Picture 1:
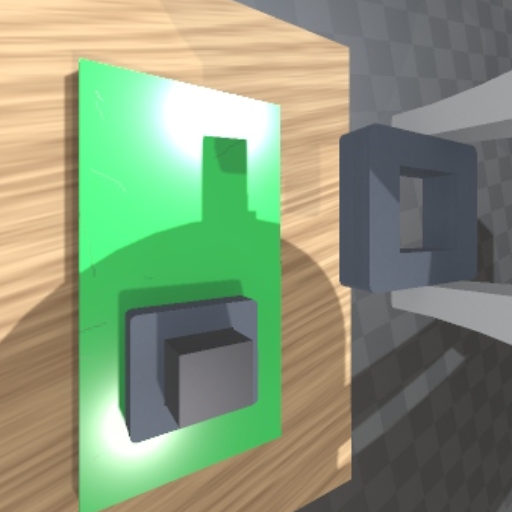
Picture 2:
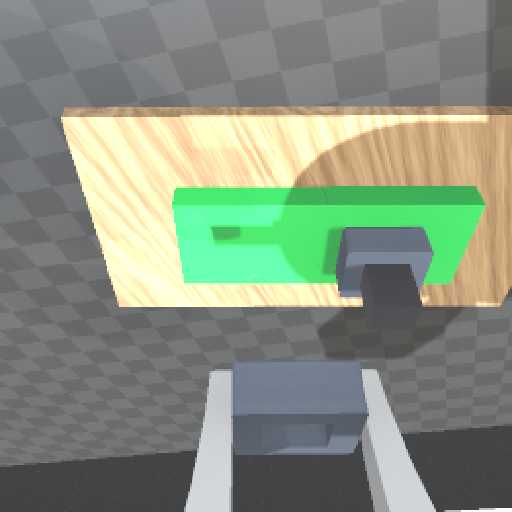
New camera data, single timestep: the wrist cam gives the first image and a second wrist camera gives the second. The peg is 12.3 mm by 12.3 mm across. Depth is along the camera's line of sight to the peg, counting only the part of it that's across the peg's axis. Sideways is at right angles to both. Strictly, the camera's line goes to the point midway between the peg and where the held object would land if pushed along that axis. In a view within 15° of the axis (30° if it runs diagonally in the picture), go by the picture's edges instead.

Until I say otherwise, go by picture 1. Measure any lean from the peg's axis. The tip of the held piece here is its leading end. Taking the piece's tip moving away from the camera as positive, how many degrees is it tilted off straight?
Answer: 2°
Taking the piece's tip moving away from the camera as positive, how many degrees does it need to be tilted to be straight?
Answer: -2°
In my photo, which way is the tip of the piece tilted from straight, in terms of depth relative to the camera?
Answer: Away from the camera
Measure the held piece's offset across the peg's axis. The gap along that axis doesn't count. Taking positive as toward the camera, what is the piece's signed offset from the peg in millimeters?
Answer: -10 mm
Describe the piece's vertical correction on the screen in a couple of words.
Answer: Move it down
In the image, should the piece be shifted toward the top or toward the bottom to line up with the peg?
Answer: Toward the bottom
